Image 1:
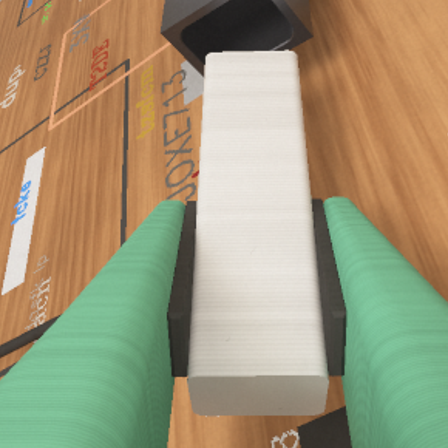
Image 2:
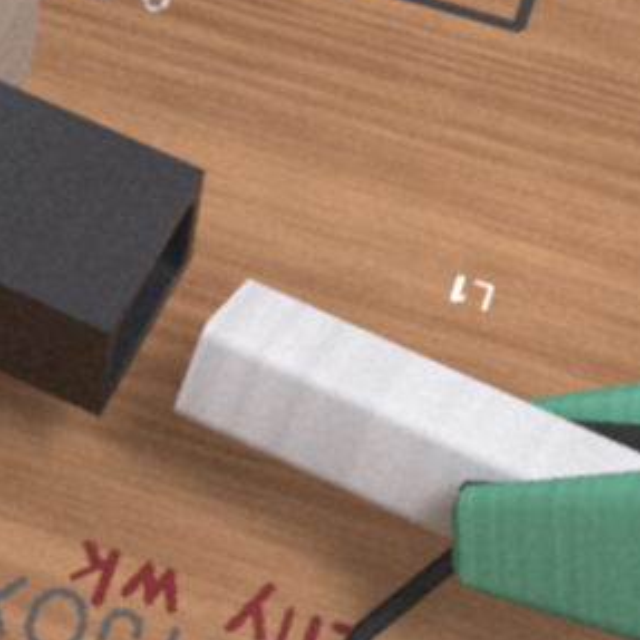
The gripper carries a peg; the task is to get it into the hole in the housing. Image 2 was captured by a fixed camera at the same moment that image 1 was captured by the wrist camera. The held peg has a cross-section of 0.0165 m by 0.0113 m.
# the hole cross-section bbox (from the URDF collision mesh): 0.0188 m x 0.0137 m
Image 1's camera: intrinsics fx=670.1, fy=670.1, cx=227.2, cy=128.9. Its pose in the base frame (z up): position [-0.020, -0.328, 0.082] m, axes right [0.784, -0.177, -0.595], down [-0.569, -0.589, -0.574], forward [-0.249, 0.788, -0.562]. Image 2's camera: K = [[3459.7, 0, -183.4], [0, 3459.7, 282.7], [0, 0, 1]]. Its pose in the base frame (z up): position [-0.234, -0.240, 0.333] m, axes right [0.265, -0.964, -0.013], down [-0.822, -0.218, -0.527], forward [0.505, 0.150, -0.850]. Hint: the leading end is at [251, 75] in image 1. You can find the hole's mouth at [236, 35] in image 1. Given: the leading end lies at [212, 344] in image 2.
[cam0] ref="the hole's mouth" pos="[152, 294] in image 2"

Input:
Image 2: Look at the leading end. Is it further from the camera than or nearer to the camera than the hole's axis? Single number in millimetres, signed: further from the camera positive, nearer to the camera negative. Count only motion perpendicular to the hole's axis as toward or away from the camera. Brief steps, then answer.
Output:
Image 2: leading end at [212, 344], hole at [152, 294]
Image 1: leading end at [251, 75], hole at [236, 35]
Let g be the gap along the axis, d the offset away from image 2's camera, and s the offset downward in image 2
s ≈ 2.3 mm
In image 2 it looks 8.0 mm out along the axis: 0.98 g + 0.18 d = 8.0
In image 1 it looks 2.7 mm across the axis (right is positive): 0.92 d - 0.4 s = 2.7
Solving: g = 7.4 mm, d = 3.9 mm
So: 3.9
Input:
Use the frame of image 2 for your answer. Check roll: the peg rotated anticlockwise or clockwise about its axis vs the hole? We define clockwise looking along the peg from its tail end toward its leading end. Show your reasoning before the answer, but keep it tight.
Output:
Across its leading end, its midline runs from [195, 389] to [229, 299]
Matched to the hole, that would run from [207, 371] to [216, 317]
So it's rolled about 34° clockwise
So: clockwise
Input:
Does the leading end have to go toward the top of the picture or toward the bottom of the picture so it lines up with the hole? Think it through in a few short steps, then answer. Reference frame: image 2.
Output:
Leading end at [212, 344], hole at [152, 294]
Gap along the axis ≈ 7.5 mm
Pushed straight in, it lands at [149, 316]
Its miss has a component of 21.2 px toward the bottom of the picture
Scale that way ≈ 9.37 px/mm
Offset = 21.2 / 9.37 = 2.3 mm
So: up
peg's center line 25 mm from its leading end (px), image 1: [253, 179]
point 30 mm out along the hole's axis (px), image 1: [236, 151]
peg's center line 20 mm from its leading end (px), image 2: [384, 423]
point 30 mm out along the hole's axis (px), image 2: [412, 411]
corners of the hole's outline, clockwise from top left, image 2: [195, 194], [185, 262], [109, 394], [116, 328]
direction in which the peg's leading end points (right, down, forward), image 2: [-0.87, -0.41, 0.26]
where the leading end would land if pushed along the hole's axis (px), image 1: [251, 50]
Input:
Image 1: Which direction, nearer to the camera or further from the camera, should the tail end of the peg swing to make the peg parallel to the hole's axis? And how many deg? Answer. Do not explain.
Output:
0 deg
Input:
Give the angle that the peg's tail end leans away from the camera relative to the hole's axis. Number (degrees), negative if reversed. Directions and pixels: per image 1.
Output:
0
